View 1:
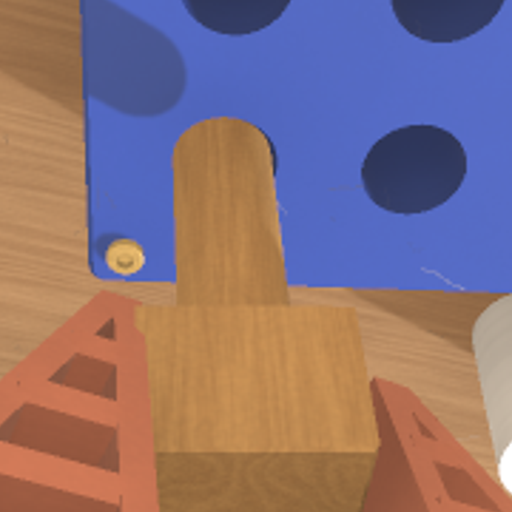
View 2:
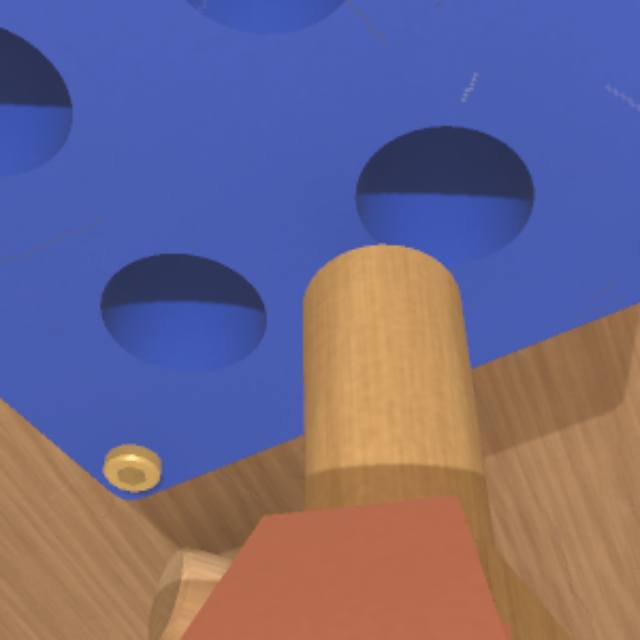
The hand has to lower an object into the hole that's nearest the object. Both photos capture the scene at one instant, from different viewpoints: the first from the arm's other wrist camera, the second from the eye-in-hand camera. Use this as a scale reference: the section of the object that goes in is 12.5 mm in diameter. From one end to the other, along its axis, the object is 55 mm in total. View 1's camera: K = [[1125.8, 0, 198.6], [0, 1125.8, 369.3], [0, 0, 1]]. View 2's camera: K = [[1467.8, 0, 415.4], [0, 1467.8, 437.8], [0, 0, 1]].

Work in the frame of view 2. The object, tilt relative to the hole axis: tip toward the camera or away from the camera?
Away
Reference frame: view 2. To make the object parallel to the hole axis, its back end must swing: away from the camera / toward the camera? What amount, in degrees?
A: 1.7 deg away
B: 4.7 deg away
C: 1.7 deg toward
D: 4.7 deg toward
B
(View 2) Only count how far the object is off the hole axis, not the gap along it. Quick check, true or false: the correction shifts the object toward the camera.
True
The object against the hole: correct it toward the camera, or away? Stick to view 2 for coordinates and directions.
toward the camera
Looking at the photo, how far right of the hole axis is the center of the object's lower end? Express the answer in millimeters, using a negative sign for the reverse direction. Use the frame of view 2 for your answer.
-5.0
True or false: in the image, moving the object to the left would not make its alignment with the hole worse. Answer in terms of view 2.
False
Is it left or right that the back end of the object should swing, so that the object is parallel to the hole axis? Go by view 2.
Left
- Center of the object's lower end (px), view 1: x=221, y=158
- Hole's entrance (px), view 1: x=224, y=164
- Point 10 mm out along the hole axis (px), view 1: x=226, y=205
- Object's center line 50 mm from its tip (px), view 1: x=245, y=474
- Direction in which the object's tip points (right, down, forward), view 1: [-0.03, -0.74, 0.67]
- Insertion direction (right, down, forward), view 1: [0.00, -0.67, 0.74]
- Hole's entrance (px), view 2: x=444, y=199
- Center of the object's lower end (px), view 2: x=382, y=308
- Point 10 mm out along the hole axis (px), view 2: x=446, y=284
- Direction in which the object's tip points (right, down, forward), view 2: [-0.07, -0.70, 0.71]
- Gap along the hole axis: 8.6 mm
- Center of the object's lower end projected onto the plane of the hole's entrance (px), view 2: x=383, y=236
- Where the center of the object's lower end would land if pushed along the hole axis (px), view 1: x=220, y=123
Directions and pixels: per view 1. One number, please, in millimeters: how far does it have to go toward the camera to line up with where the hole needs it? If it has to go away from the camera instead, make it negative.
-6.3 mm
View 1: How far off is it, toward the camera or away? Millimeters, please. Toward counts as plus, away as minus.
+6.3 mm
